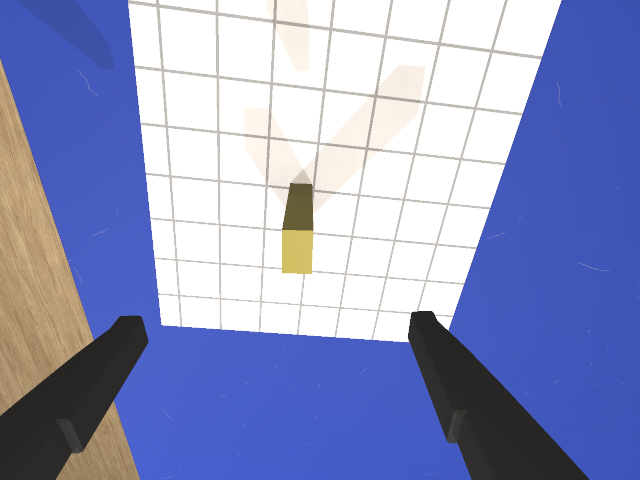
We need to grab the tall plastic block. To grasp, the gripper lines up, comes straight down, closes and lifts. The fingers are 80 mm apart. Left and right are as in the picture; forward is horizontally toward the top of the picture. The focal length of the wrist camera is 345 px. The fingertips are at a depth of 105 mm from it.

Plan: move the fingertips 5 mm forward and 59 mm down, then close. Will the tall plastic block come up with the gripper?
Yes.
